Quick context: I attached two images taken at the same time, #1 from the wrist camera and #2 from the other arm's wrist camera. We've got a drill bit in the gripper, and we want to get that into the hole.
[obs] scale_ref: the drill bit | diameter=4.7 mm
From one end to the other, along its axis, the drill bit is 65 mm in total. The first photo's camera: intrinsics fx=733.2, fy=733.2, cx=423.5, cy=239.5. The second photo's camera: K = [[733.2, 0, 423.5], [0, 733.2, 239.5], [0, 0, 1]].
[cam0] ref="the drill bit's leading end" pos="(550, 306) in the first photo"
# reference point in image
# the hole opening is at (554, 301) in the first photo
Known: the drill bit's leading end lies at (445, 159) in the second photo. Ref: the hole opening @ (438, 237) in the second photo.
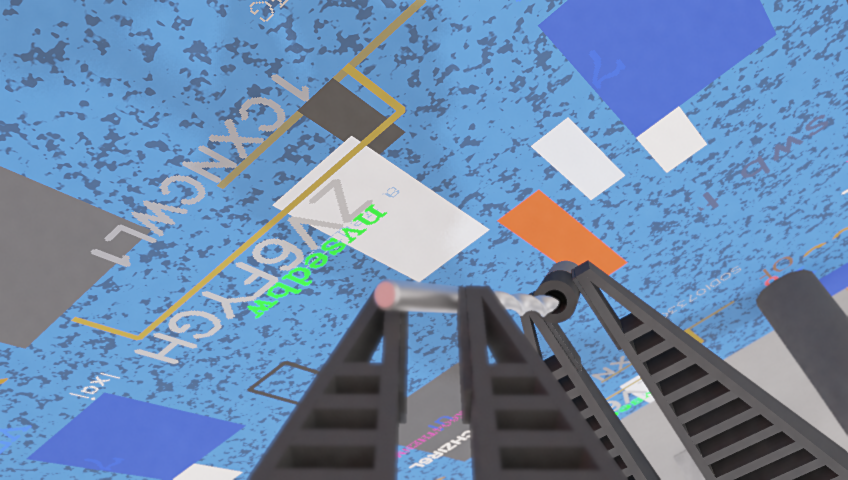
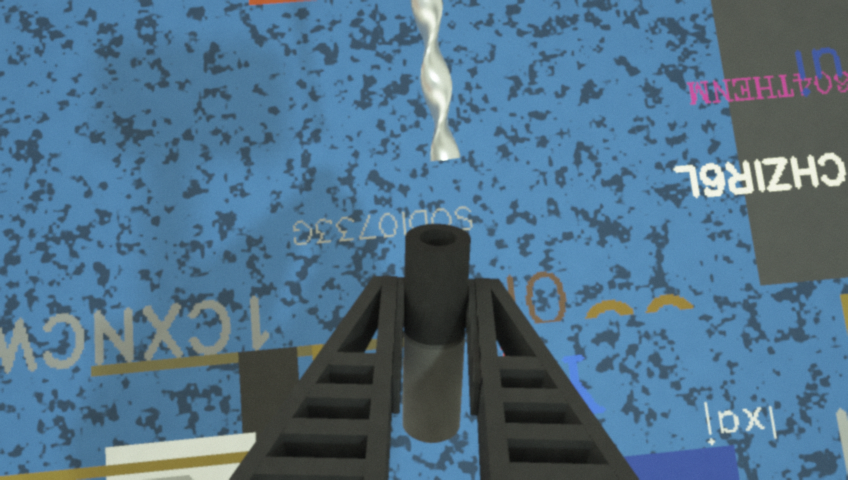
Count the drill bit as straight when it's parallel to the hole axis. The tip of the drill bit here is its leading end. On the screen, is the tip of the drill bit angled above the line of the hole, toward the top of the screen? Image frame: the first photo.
No
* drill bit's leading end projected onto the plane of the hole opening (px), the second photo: (442, 234)
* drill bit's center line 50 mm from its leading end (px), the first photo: (435, 298)
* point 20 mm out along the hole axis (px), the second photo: (442, 116)
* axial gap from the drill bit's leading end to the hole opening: 12.9 mm
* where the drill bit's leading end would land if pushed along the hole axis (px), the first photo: (555, 296)
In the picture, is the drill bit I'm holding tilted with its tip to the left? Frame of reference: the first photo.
No
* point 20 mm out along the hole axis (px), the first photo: (546, 318)
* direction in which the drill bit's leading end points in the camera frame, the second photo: [0.13, 0.98, 0.13]
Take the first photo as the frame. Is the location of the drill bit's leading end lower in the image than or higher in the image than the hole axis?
higher
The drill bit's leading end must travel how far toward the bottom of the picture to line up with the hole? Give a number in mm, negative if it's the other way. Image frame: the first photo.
1.3
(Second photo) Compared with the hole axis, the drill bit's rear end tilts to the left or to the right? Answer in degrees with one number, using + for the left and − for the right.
9
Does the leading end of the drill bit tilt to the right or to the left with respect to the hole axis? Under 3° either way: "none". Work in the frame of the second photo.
right
